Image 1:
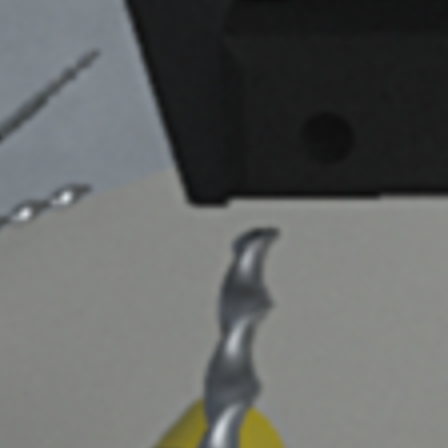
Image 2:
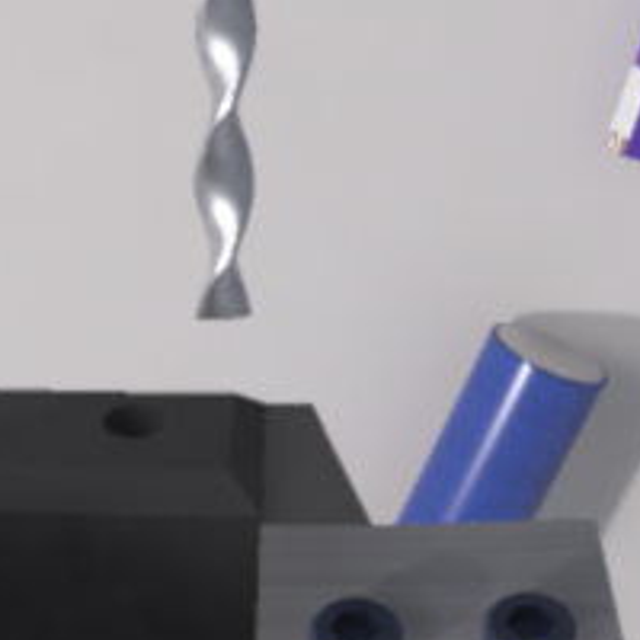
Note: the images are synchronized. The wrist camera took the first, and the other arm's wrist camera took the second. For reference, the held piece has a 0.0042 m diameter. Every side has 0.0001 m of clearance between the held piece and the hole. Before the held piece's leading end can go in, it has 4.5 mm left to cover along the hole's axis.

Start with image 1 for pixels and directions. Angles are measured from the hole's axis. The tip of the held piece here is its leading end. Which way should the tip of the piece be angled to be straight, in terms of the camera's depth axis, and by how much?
Away from the camera, 10°

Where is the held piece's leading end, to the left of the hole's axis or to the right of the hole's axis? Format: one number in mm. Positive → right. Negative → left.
-4.4

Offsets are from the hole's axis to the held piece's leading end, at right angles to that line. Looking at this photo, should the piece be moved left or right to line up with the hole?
It should be moved right.

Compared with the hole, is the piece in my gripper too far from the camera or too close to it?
It's too far from the camera.
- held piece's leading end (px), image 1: x=255, y=239
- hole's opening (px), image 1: x=327, y=138
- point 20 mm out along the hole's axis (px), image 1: x=317, y=231
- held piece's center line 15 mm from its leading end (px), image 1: x=238, y=350
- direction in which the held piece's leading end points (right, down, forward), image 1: [-0.05, -0.45, 0.89]
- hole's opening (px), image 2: x=135, y=420
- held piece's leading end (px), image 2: x=223, y=315
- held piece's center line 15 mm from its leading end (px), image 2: x=224, y=103
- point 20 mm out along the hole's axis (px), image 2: x=118, y=141
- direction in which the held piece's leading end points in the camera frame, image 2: [-0.02, 0.99, 0.10]
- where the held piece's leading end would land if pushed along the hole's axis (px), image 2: x=225, y=371
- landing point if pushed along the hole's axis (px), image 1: x=259, y=218

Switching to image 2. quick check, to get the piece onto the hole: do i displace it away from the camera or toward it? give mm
toward the camera, 6.2 mm

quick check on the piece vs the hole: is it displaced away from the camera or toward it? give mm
away from the camera, 6.2 mm

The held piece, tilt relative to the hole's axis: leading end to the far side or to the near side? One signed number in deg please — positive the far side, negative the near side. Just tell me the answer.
-10
